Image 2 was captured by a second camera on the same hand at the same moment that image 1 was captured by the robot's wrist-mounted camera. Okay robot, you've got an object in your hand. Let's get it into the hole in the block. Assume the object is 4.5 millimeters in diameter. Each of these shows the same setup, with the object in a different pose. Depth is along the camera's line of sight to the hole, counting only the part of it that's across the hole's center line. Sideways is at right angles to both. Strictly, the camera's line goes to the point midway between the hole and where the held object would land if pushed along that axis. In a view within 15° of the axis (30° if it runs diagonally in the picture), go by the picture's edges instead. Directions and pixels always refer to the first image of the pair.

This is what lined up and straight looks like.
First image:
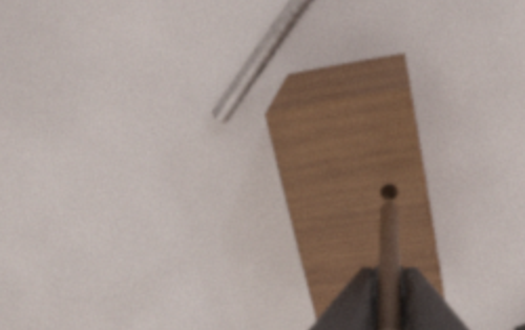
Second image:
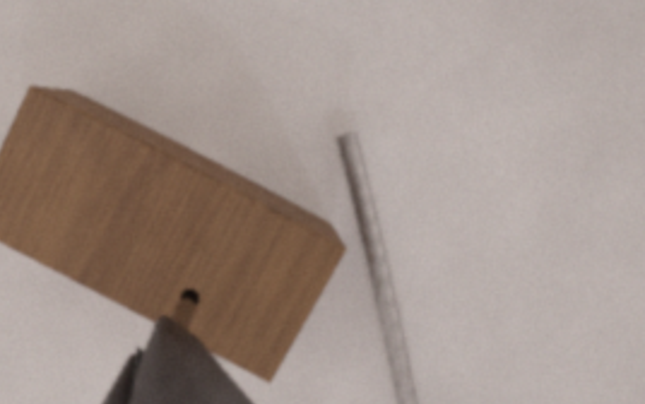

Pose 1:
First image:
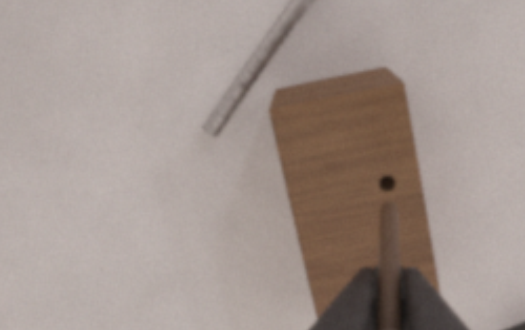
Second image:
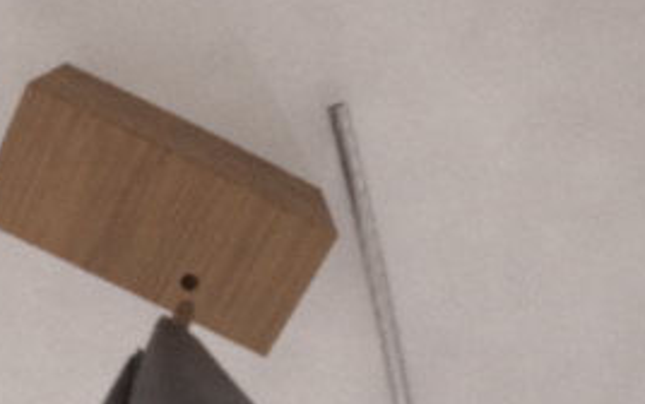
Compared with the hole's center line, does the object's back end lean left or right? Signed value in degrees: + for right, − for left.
-8.3
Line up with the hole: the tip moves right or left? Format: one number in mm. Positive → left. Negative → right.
-2.1
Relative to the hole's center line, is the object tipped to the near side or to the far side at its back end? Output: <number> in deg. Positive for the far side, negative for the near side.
4.1
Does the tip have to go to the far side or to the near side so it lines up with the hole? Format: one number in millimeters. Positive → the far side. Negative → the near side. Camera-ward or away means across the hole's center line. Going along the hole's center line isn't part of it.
-0.2
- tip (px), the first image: (389, 209)

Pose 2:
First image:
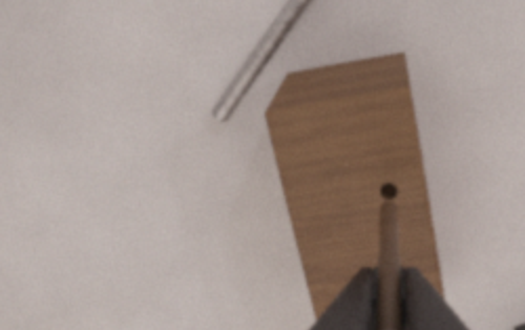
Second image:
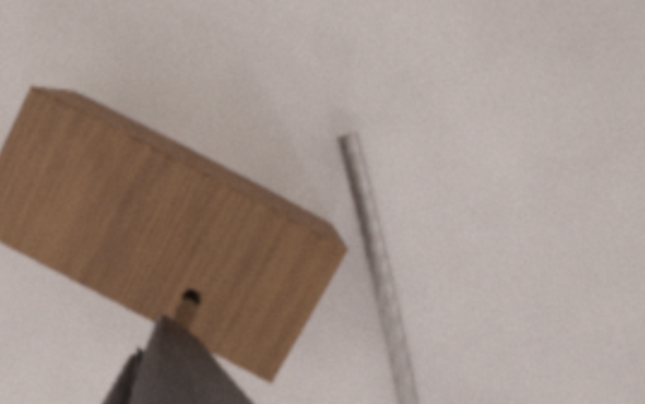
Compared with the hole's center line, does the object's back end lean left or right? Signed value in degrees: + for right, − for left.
0.1
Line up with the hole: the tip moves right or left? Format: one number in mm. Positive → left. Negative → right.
0.0
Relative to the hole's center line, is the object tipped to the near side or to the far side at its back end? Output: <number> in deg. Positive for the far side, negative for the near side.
0.5
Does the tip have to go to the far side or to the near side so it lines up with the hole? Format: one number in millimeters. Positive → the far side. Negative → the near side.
0.0
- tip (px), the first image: (388, 208)

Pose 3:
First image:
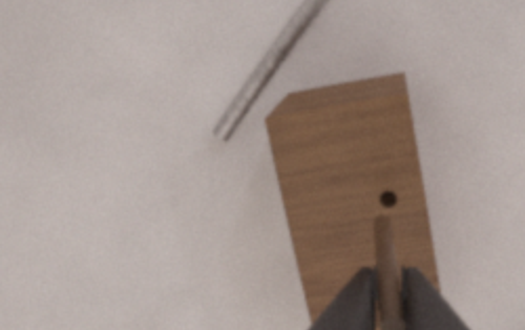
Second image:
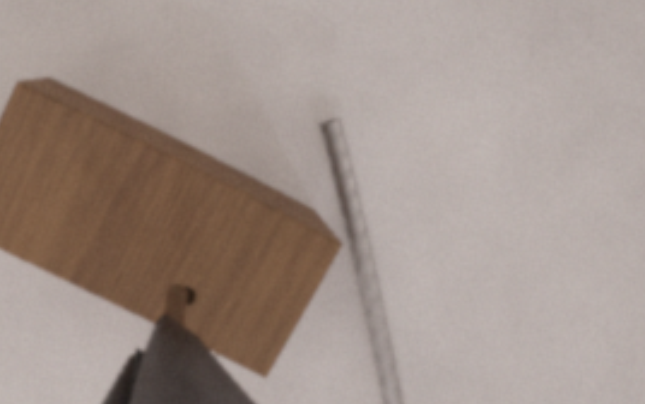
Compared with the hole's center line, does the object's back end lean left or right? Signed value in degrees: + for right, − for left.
2.4
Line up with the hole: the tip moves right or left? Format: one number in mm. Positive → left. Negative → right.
-1.3
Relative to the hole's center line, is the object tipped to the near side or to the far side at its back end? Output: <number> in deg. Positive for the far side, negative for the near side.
0.0
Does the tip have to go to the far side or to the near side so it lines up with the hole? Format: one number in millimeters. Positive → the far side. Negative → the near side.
-3.5
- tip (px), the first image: (382, 223)

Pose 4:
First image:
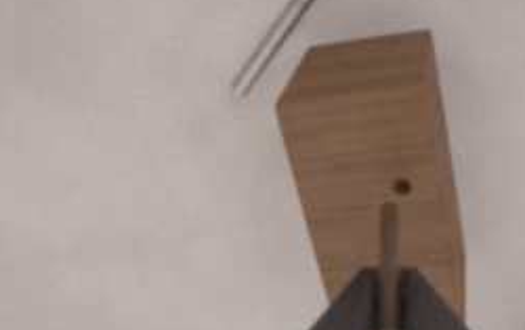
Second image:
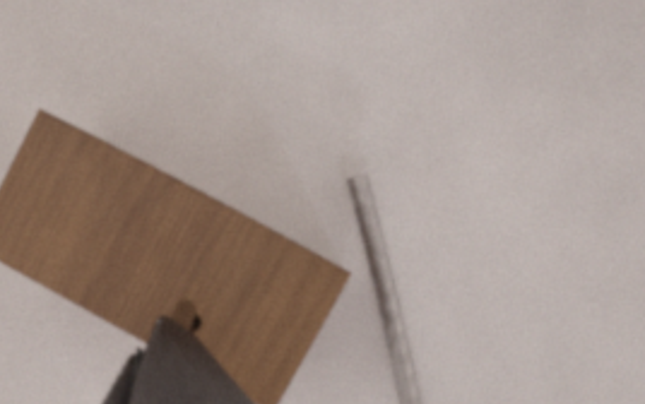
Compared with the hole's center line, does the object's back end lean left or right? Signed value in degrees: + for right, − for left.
4.1
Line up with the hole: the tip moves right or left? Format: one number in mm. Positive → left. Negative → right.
-2.2
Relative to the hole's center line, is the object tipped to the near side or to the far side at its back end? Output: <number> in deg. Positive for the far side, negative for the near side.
-8.3
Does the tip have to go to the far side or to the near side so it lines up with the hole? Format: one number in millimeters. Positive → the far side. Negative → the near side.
-2.8
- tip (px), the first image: (389, 209)
